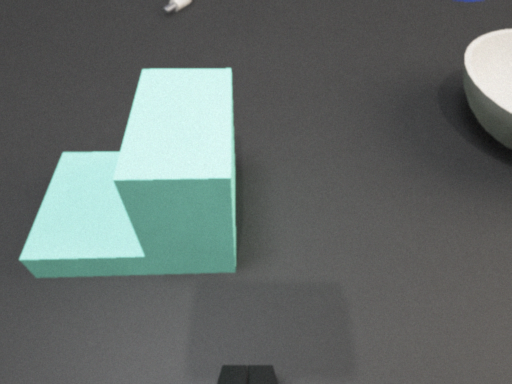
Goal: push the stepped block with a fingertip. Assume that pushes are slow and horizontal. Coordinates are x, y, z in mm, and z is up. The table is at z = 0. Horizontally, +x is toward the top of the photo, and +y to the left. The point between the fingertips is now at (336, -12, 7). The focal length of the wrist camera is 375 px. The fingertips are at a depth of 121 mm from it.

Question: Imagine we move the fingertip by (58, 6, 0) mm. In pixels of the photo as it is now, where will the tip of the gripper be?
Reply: (236, 231)

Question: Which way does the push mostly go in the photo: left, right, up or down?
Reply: up

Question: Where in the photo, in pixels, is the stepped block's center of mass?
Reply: (167, 183)

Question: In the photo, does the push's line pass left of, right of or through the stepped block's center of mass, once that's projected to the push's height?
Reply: Right of it

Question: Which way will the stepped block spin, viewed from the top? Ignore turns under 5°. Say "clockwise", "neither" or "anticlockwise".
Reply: anticlockwise

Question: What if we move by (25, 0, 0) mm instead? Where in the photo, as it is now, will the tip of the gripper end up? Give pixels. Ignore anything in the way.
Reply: (248, 307)
